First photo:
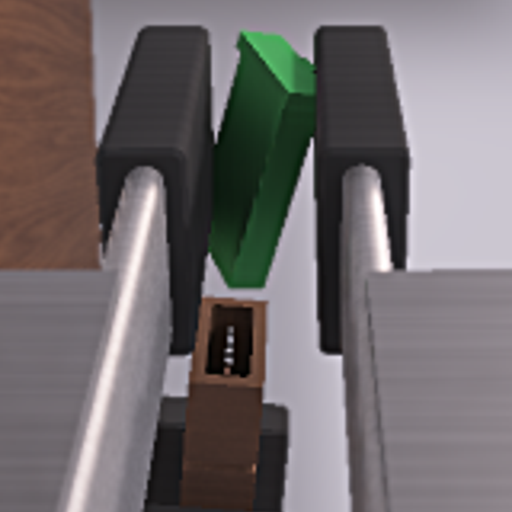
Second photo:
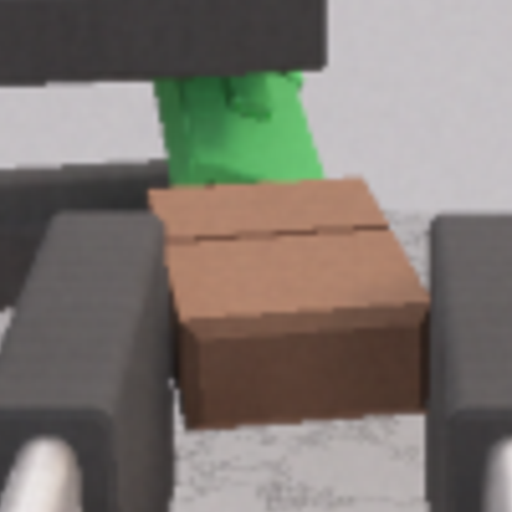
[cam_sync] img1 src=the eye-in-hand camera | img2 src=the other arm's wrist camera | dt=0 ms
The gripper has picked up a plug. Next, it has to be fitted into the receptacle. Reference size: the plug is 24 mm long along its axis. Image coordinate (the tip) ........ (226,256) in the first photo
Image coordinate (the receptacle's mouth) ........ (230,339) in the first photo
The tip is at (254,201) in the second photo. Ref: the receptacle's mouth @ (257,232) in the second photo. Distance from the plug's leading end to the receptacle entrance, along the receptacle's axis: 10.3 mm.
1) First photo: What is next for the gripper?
Swing the plug's tail end 11° left, pivoting on its tip. Roll it 23° clockwise, as seen from its tail end. Shift the plug 1 mm right and 1 mm closer to the camera. Then guide it straight in.
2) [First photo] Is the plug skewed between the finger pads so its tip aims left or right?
Left
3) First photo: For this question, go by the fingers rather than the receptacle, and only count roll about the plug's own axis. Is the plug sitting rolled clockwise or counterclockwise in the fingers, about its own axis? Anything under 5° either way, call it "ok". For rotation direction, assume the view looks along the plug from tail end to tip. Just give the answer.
Counterclockwise
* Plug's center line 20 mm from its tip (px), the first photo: (274,98)
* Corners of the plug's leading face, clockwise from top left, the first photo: (190,223), (226,224), (265,290), (227,290)
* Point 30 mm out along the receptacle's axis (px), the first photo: (250,100)
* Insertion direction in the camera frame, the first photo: [-0.09, 0.91, 0.40]
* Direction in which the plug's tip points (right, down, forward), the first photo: [-0.27, 0.88, 0.39]
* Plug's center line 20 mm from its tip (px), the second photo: (226,92)
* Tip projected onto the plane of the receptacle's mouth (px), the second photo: (271,245)
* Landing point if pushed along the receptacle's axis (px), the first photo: (220,332)
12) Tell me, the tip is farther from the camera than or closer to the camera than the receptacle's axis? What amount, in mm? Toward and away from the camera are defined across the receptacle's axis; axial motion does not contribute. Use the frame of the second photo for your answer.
Farther, 1 mm
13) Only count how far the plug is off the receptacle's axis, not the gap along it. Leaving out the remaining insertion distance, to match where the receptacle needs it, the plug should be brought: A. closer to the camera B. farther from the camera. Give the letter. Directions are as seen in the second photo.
A
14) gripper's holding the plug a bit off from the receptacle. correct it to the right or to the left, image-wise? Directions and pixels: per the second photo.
to the left
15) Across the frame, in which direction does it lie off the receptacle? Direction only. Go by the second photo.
right
